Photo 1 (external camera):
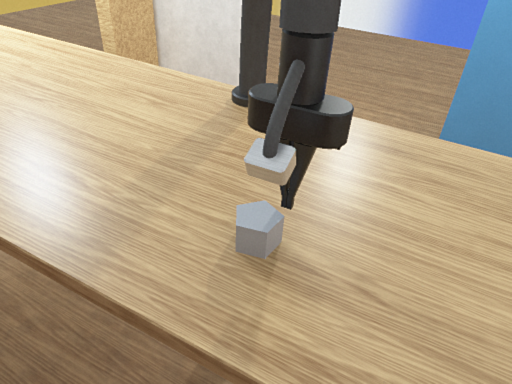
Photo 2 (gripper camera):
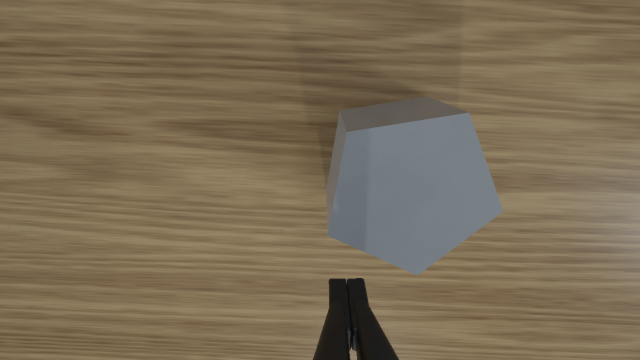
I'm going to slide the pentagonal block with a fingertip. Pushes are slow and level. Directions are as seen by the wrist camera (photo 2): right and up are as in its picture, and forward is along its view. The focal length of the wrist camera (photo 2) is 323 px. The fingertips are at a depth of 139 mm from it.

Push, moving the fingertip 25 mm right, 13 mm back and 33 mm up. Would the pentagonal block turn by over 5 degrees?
Yes.

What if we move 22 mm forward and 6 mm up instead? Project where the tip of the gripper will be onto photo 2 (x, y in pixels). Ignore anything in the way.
(342, 259)

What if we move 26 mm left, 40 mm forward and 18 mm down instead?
(293, 296)

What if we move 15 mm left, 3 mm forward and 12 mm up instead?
(311, 257)
